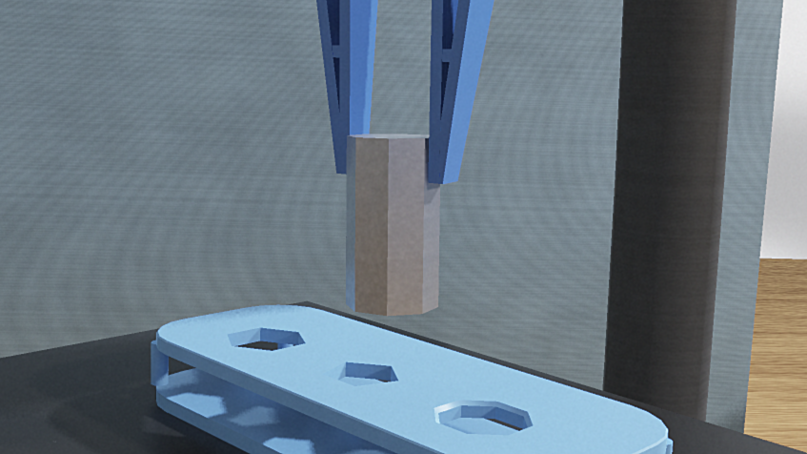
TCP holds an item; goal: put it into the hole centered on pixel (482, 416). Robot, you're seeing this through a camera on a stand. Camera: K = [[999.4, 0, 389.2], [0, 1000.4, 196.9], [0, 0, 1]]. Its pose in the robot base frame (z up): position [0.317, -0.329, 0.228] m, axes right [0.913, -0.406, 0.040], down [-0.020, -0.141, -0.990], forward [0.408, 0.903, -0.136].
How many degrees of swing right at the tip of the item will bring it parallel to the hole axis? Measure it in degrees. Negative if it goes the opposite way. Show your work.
Tip at (391, 305)
30 mm back along its center line: (393, 174)
If it were straight, that would be at (397, 174)
The difference has a component of 4.1 px left
At about 4.44 px/mm, that's 4.1 / 4.44 = 0.9 mm
Its upper end leans asin(0.9 / 30) = 2° that way, so its tip points right
Answer: -2
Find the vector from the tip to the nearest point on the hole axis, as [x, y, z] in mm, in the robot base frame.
[19.6, -10.1, 0.0]
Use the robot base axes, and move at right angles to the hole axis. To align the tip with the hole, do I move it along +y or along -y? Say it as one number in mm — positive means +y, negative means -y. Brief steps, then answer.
Move right ≈ 22.0 mm, along [0.89, -0.46, 0.00]
Move to the far side ≈ 0.1 mm, along [0.46, 0.89, 0.00]
y: 22.0 × -0.46 + 0.1 × 0.89 = -10.0 mm
Answer: -10.0
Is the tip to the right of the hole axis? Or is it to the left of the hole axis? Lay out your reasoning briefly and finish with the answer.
Tip at (391, 305), hole at (482, 416)
Gap along the axis ≈ 25.2 mm
Pushed straight in, it lands at (387, 411)
Its miss has a component of 95.4 px left
Scale that way ≈ 4.33 px/mm
Offset = 95.4 / 4.33 = 22.0 mm
Answer: Left
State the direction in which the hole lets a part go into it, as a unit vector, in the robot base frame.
[0.00, 0.00, -1.00]
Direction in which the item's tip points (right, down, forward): [-0.01, 0.99, 0.11]
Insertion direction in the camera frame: [-0.04, 0.99, 0.14]
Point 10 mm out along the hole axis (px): (485, 374)
